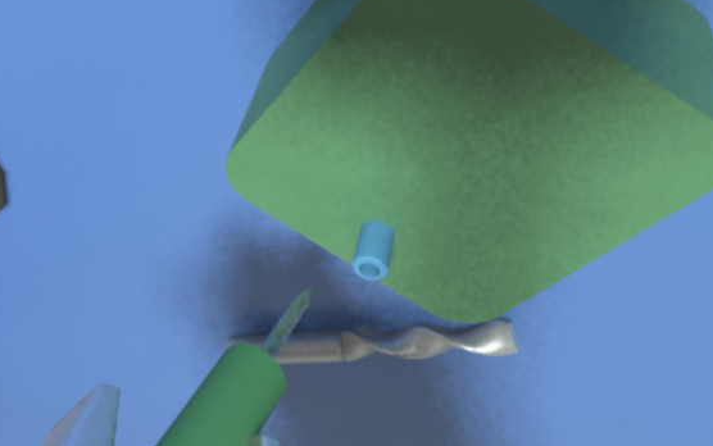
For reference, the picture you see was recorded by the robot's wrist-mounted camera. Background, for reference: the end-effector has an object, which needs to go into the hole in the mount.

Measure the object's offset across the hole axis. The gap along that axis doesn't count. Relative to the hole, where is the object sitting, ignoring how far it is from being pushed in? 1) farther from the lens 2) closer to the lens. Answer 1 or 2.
1
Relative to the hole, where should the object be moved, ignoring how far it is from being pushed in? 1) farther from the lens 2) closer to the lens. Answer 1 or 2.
2
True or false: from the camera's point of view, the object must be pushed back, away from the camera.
False
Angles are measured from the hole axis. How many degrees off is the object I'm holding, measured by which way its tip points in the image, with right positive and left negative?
12°
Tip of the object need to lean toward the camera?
Yes
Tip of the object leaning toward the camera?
No
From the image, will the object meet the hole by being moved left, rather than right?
No
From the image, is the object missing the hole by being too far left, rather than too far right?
Yes
